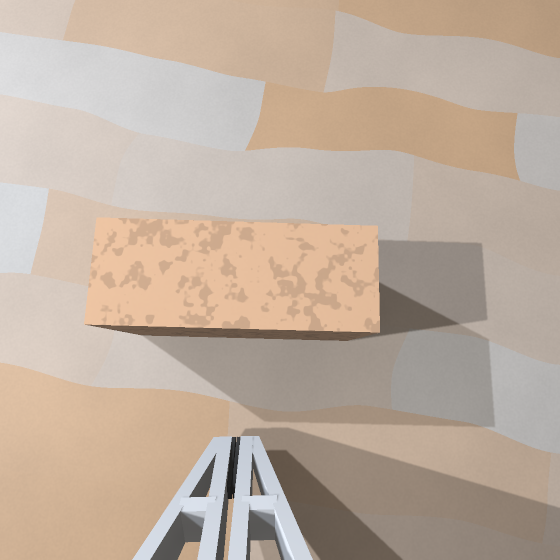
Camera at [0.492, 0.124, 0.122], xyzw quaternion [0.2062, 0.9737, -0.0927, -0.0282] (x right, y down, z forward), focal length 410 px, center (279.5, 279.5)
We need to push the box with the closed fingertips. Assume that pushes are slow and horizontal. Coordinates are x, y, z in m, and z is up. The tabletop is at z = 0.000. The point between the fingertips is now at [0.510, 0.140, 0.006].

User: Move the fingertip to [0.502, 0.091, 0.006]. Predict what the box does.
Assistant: It slides, and turns clockwise by about 35° (seen from above).
